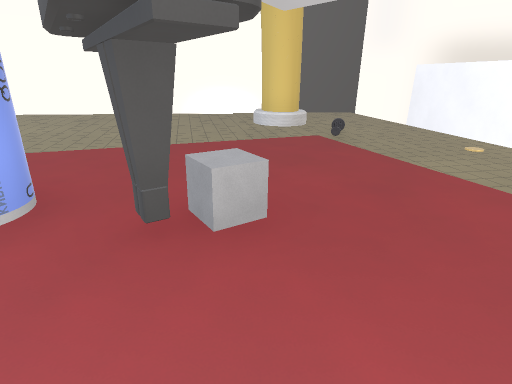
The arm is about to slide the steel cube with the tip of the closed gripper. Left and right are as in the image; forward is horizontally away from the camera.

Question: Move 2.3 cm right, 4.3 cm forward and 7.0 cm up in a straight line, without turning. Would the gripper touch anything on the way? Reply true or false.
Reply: false
